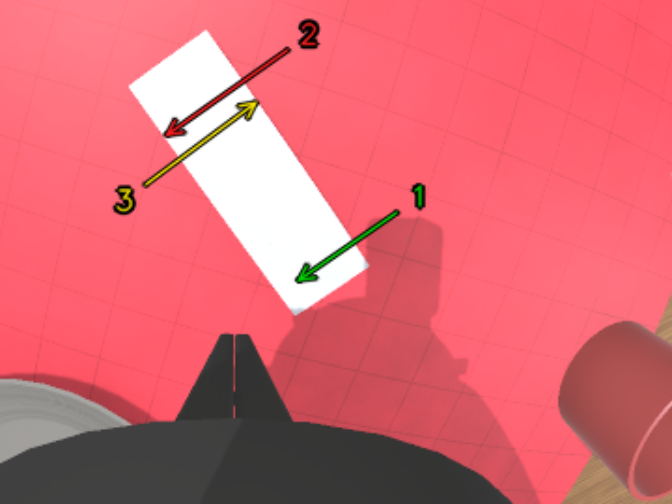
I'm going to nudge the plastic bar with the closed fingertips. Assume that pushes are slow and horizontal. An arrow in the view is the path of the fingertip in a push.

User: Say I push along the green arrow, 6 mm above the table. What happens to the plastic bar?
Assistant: It slides, and turns clockwise by about 25° (seen from above).

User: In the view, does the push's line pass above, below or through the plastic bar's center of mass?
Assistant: Below it

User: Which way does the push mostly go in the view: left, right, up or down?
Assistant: left
